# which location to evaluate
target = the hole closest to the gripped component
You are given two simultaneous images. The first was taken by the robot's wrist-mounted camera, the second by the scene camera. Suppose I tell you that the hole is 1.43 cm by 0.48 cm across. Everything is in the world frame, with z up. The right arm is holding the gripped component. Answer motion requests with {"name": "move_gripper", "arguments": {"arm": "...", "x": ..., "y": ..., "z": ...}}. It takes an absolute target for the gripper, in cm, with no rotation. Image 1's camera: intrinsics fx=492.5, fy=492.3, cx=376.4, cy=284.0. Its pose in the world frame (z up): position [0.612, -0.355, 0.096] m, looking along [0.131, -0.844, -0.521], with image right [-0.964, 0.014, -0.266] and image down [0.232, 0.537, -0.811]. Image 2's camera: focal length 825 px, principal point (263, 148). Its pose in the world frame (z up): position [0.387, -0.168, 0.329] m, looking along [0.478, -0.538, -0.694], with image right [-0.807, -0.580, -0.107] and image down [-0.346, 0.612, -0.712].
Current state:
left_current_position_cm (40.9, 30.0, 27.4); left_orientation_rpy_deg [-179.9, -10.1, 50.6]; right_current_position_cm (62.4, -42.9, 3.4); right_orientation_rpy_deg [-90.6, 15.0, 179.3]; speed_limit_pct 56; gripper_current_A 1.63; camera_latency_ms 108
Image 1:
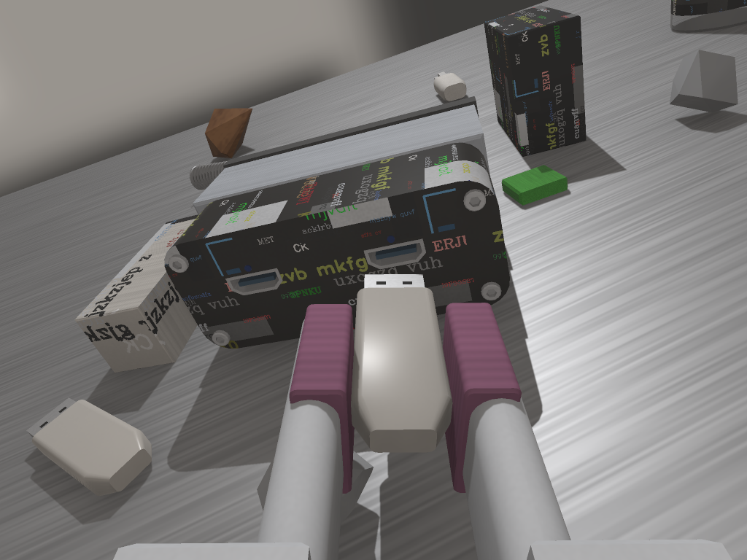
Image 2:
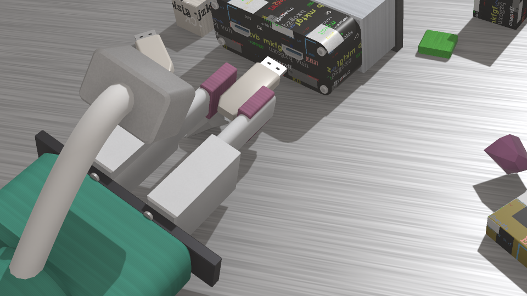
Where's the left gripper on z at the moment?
27.4 cm

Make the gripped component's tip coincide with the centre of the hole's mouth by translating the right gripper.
{"name": "move_gripper", "arguments": {"arm": "right", "x": 62.3, "y": -44.3, "z": 3.3}}

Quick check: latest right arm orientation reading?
[-90.6, 15.0, 179.3]
